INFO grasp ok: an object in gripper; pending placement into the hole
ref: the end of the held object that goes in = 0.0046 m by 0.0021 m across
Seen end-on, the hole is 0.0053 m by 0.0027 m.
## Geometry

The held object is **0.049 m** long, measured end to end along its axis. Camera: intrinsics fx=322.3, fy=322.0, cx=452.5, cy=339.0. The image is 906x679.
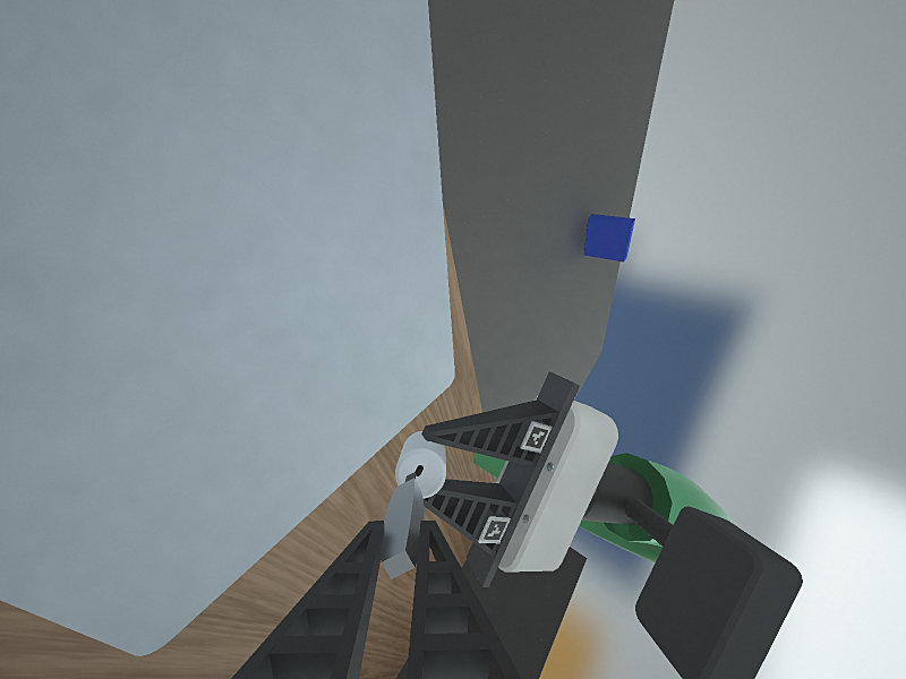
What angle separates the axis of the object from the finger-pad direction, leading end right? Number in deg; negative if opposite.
-1.3
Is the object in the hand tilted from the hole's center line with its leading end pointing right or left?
Left
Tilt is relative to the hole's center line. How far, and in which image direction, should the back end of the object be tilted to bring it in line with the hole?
2.1° to the left
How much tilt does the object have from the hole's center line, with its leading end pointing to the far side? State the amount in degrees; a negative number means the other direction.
-4.2
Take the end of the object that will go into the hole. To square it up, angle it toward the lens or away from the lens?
Away from the lens
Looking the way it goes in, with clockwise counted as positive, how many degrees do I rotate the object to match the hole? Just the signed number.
-35.4
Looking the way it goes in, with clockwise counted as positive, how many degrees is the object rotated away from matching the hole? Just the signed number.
+35.4
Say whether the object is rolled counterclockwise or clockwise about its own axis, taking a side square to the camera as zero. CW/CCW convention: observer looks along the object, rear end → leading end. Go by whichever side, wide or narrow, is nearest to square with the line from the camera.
Counterclockwise
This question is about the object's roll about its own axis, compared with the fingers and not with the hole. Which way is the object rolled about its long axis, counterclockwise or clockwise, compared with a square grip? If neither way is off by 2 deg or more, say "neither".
Counterclockwise
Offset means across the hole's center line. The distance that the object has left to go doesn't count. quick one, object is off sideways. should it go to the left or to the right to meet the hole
to the right
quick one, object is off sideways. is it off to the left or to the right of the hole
to the left
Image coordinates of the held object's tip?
[411, 475]
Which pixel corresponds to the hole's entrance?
[419, 470]
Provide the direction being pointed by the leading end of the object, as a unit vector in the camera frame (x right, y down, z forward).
[-0.05, -0.10, 0.99]
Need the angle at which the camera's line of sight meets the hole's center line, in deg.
23.6 deg
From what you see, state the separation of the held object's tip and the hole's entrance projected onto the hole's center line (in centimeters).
0.85 cm
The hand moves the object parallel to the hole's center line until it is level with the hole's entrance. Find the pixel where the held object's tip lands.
[412, 467]
